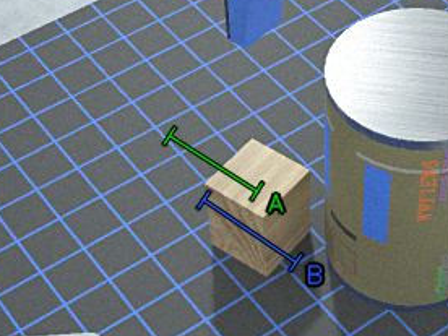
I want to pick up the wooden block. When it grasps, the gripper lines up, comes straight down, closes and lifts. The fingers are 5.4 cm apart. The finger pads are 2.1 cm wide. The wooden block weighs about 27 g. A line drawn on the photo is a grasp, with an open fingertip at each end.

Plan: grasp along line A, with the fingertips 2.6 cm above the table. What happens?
A finger hits the wooden block on the way in.
